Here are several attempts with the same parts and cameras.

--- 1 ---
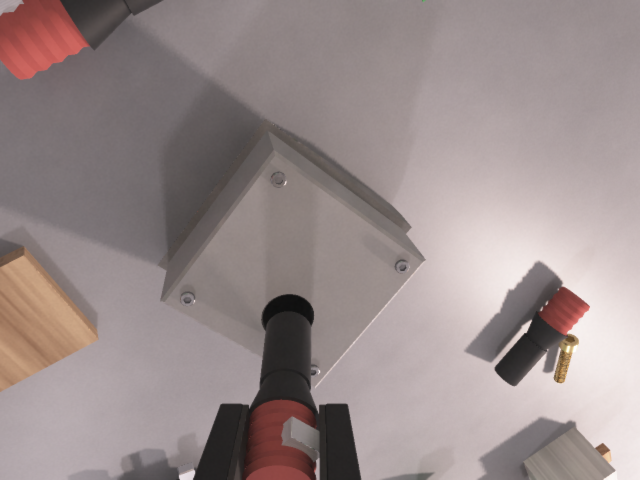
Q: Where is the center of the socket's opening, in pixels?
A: [287, 317]

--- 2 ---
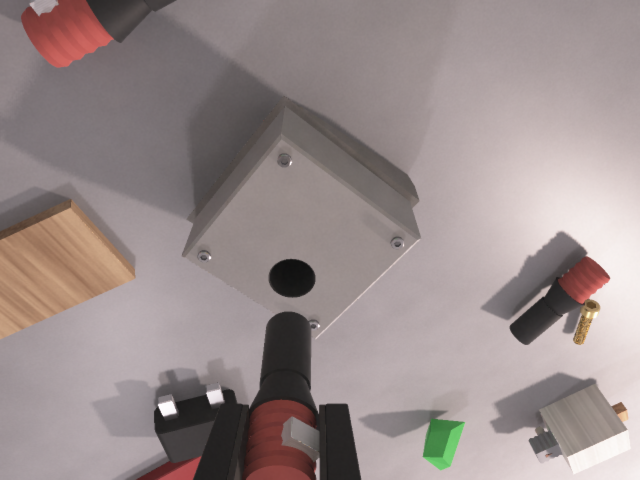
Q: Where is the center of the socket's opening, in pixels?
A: [291, 278]

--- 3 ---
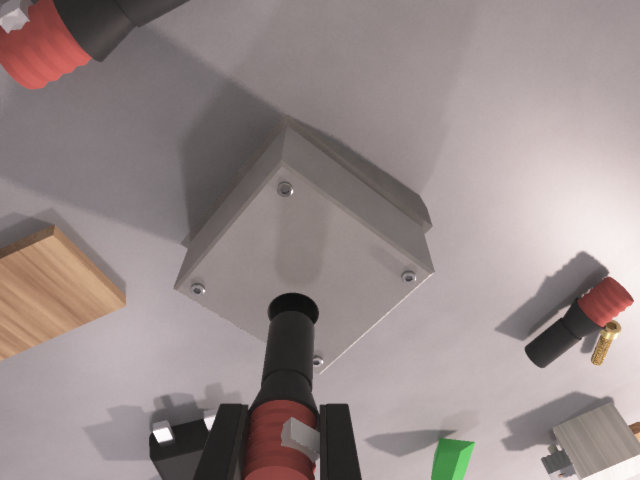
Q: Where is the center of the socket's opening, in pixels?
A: [293, 313]

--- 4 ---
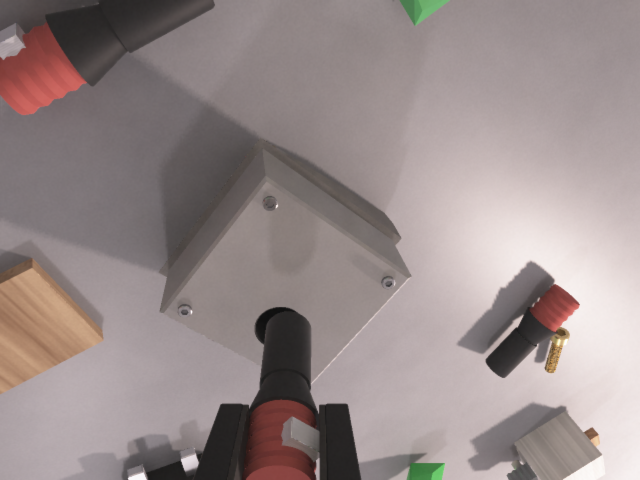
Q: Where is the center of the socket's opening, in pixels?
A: [279, 327]

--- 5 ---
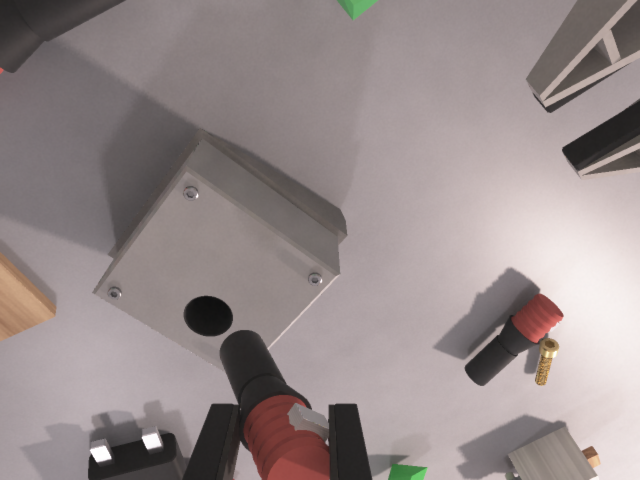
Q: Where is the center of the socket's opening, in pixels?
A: [208, 316]
